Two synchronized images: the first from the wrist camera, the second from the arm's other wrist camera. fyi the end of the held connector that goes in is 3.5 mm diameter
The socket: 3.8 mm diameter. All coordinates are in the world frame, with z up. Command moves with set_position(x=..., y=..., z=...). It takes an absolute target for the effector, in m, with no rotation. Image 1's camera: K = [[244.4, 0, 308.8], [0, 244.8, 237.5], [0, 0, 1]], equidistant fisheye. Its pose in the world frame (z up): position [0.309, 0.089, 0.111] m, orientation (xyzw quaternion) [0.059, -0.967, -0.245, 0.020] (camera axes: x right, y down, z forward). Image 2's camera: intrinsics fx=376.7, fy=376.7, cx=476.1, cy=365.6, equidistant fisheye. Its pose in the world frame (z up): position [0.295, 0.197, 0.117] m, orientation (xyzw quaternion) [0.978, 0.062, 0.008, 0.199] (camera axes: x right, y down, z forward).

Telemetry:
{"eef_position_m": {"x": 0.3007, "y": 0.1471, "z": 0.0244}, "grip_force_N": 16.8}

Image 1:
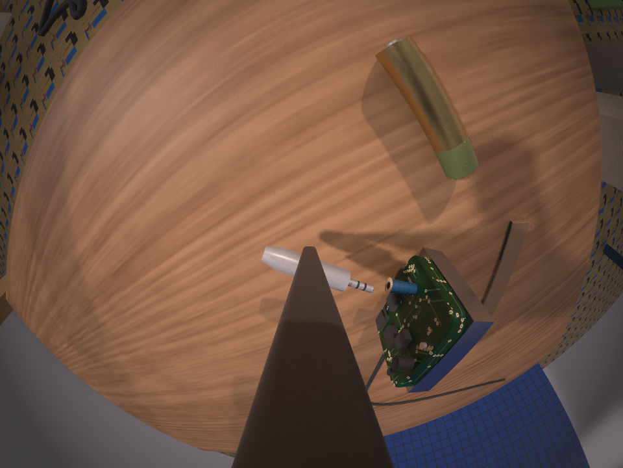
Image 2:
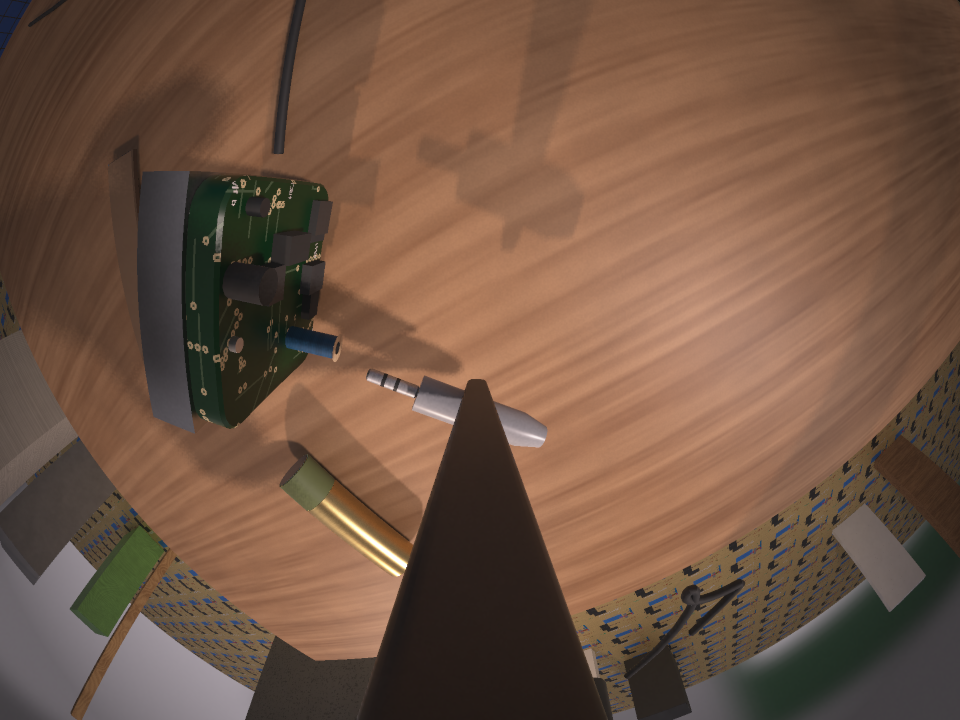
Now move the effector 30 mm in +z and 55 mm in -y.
set_position(x=0.3007, y=0.0921, z=0.0544)
